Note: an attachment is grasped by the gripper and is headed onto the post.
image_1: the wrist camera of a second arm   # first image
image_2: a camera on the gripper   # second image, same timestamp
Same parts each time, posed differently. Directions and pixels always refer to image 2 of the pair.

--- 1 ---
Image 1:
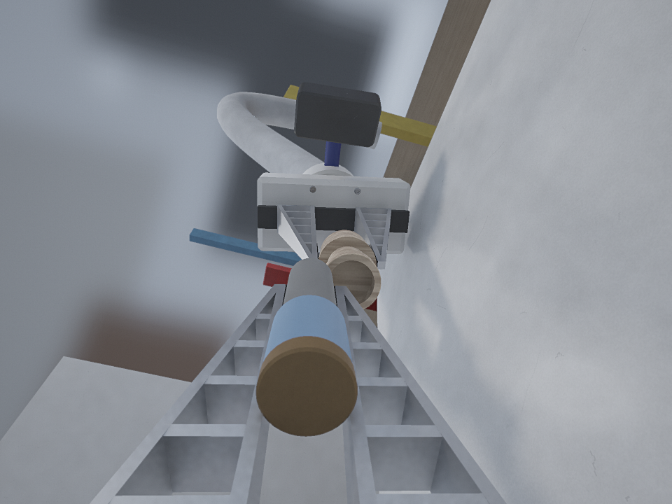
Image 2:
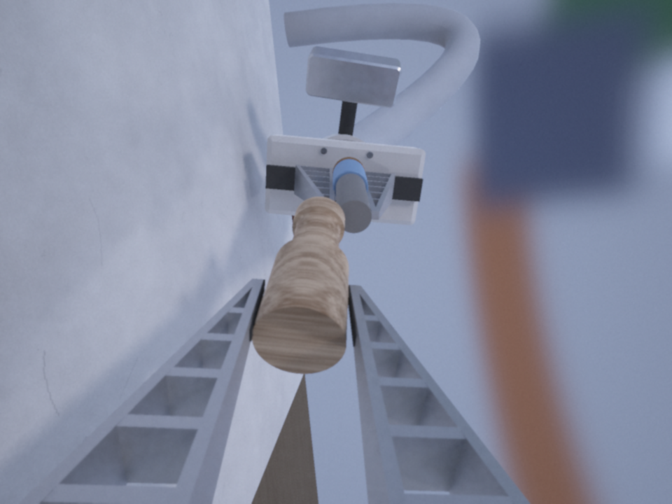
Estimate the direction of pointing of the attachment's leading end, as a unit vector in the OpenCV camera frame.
[0.05, -0.55, 0.83]

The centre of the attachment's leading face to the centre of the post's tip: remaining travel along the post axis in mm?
2 mm

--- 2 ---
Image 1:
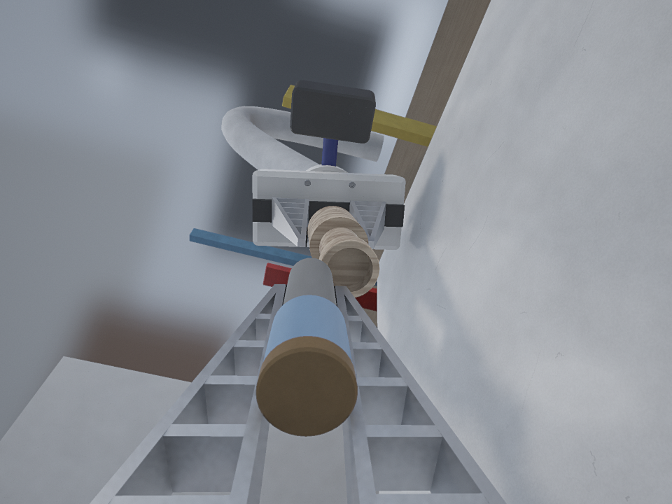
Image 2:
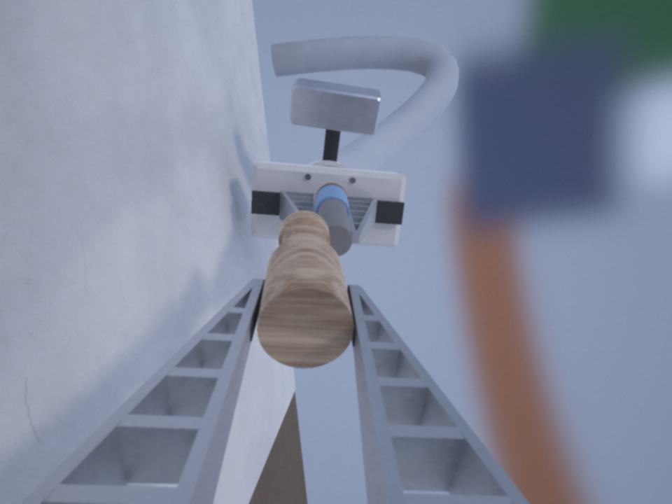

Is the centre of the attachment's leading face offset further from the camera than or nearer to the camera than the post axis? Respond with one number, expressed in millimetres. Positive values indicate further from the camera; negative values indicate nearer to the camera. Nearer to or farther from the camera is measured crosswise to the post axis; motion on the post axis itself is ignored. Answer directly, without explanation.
-4

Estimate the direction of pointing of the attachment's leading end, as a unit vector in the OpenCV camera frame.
[-0.08, -0.41, 0.91]

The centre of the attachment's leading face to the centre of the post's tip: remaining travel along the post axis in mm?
2 mm
